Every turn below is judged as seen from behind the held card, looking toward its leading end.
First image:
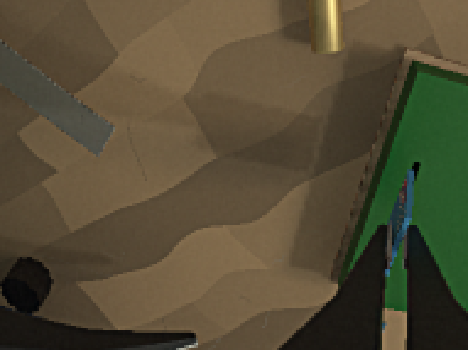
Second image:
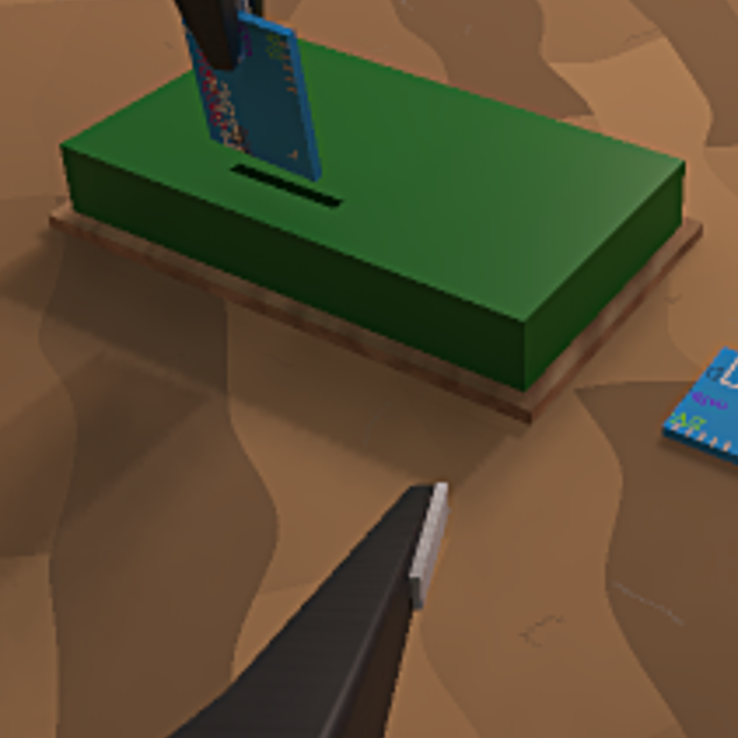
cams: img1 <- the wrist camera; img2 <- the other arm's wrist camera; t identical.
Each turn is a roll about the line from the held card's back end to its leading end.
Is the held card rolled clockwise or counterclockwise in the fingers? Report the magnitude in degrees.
18 degrees clockwise
